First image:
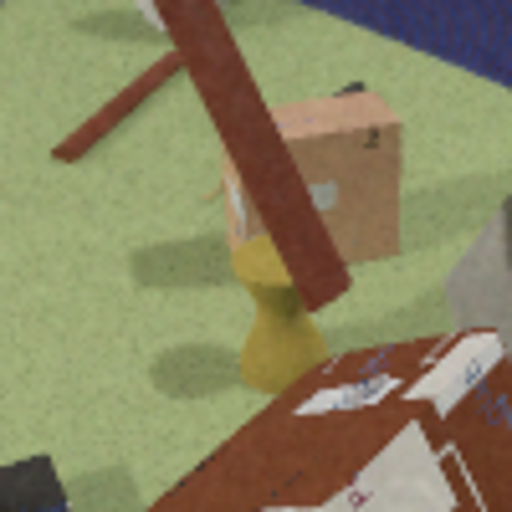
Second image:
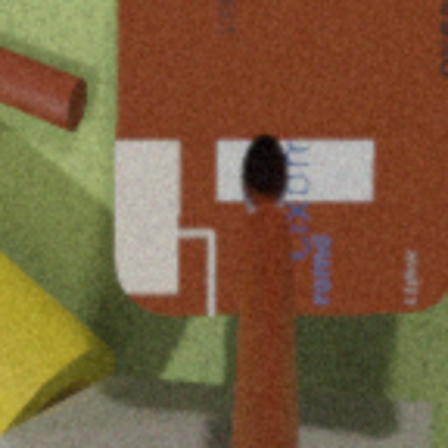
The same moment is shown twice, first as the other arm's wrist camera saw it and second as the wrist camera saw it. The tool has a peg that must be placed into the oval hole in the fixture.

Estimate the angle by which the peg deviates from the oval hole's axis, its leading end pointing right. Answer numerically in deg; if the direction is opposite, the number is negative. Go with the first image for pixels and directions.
-1
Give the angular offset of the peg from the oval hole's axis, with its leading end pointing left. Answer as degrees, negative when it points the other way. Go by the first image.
1
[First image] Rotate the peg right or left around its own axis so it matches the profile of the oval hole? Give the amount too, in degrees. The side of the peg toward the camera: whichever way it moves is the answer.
0°
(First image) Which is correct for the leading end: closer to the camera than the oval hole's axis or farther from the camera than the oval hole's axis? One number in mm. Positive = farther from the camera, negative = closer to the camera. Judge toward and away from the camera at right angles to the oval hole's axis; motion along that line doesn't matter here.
1.7
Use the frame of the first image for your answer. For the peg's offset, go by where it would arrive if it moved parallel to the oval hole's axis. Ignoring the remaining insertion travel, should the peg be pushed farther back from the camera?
No.
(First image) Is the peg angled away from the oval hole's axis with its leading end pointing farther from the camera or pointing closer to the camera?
farther
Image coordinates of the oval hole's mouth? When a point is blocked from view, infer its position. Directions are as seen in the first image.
[365, 391]
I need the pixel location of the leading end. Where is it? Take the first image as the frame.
[330, 296]
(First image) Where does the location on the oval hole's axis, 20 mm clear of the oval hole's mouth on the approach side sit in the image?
[309, 282]
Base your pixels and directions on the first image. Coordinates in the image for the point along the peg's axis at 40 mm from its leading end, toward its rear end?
[216, 66]
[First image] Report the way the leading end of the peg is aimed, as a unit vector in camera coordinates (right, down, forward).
[0.41, 0.83, 0.38]
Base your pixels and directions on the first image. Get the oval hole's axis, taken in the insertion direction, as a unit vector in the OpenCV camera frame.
[0.42, 0.83, 0.35]
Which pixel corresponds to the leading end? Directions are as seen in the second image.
[267, 245]
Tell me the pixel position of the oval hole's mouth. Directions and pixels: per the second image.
[264, 176]
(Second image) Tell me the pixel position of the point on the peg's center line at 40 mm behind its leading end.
[265, 427]
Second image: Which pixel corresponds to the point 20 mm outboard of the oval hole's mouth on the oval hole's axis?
[268, 237]
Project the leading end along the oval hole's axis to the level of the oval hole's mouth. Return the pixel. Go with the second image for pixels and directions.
[264, 196]
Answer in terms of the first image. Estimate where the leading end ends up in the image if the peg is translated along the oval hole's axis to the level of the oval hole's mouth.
[374, 383]
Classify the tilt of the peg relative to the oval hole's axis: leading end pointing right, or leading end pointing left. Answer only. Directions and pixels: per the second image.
right
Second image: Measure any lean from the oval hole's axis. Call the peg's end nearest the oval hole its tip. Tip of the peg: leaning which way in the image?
Right
